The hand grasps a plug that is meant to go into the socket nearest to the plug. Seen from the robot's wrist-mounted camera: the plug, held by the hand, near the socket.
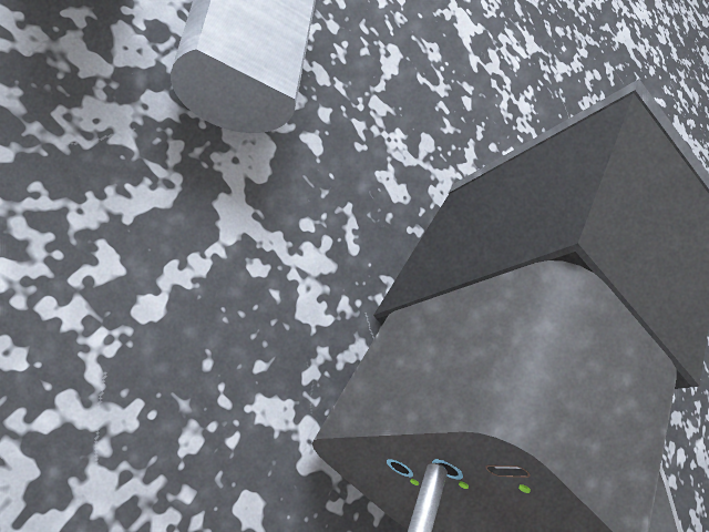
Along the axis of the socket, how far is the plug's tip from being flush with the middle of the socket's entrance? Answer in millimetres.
2.3 mm
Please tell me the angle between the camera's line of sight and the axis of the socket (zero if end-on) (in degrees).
68.7
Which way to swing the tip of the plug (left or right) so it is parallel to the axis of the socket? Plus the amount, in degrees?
7.0° right
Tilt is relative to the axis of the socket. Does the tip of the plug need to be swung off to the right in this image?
Yes.
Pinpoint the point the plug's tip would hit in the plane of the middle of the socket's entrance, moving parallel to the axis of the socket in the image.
x=442, y=456
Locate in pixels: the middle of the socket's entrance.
x=447, y=469
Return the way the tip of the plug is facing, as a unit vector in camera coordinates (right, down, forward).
[0.36, -0.65, 0.67]
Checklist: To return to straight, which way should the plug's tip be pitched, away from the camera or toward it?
The tip should be pitched 5.8° toward the camera.
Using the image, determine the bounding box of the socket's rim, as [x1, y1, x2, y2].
[436, 462, 458, 476]
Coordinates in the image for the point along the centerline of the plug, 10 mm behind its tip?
x=423, y=516
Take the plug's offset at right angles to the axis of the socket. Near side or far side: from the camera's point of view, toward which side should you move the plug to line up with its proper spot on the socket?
Far side
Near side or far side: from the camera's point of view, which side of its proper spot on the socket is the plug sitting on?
Near side
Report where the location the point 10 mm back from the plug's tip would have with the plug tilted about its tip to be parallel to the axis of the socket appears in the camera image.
x=416, y=515
